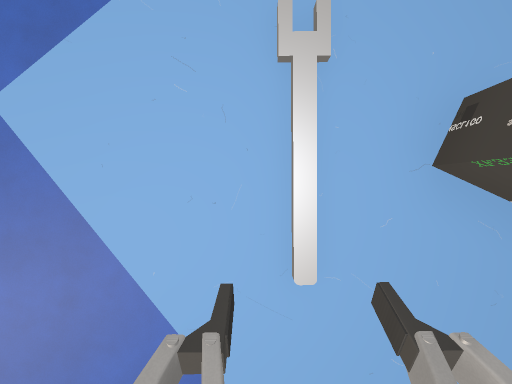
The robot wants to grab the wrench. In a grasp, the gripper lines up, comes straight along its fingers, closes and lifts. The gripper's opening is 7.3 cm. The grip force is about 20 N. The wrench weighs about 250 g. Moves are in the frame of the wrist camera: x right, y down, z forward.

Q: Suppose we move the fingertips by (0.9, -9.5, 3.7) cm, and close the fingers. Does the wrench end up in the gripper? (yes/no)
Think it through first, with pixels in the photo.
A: Open fingertips: (252, 129) and (361, 128)
Their height above the table: 0.9 cm
Way in: clear.
The fingers overlap it by 0.4 cm from their tips.
Width at the pads: 1.5 cm
Once gripped, the pads press on it head-on.
Weight: about 250 g
Center of mass: (303, 132)
The pads can hold that.
Answer: yes

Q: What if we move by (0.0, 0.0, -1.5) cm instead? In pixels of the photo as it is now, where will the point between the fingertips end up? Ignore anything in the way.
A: (309, 306)

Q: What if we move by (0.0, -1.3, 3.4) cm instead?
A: (294, 252)

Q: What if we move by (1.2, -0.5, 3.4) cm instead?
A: (312, 265)
